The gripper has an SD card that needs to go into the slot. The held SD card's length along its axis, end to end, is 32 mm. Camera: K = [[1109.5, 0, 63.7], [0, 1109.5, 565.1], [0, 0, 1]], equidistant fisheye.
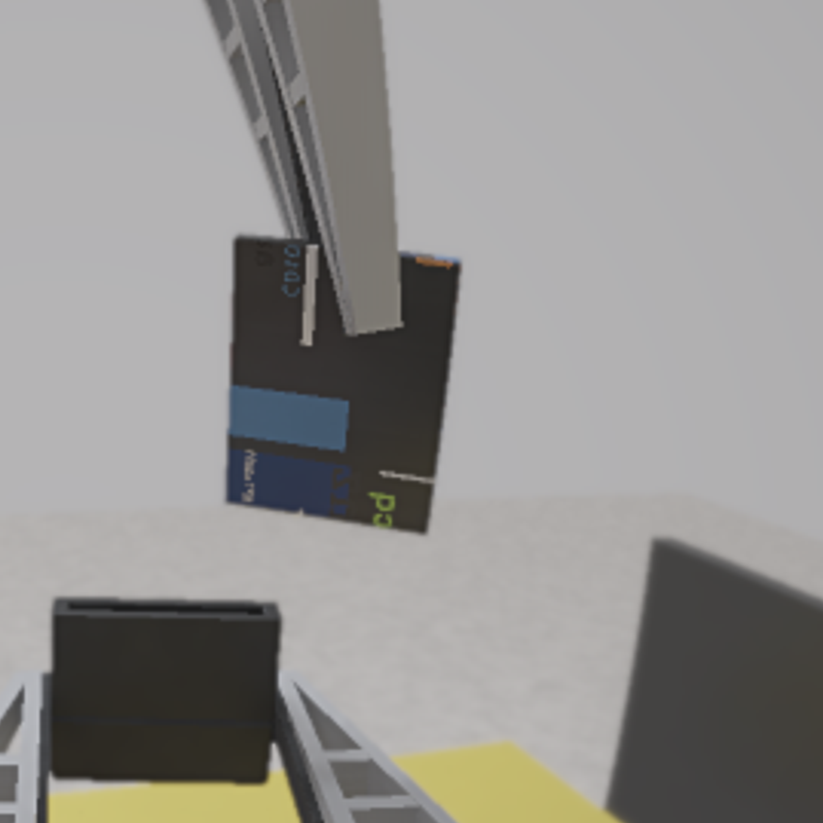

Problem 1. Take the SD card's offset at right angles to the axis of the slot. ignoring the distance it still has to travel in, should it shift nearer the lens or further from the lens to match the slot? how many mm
further from the lens, 8 mm
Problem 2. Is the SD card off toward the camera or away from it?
toward
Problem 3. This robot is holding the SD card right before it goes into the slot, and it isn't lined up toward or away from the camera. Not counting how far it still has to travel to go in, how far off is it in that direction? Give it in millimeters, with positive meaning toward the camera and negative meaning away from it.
+8 mm
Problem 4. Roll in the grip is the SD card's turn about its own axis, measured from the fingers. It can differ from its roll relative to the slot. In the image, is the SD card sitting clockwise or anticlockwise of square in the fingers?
clockwise
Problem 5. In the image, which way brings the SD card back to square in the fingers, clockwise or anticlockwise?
anticlockwise
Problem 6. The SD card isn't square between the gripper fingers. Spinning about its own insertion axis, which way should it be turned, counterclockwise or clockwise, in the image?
counterclockwise
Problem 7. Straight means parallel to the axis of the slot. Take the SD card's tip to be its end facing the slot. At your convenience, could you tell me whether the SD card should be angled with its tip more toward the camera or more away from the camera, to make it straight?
Toward
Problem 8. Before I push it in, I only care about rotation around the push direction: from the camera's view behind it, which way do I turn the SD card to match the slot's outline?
Counterclockwise
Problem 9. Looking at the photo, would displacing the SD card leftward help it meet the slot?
Yes
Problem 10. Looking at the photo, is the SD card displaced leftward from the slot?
No
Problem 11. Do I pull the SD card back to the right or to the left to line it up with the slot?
left
